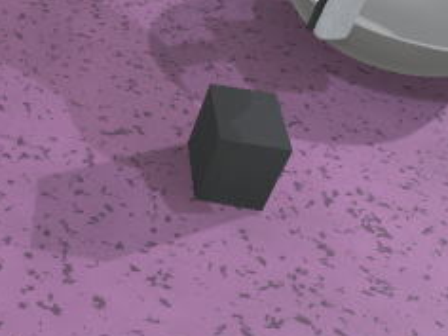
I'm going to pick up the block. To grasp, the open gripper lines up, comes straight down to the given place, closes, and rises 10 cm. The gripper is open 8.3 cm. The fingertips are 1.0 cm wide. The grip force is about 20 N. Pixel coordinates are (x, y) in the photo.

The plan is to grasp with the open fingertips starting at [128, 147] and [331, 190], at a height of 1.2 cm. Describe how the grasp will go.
It's held firmly, and lifts cleanly.
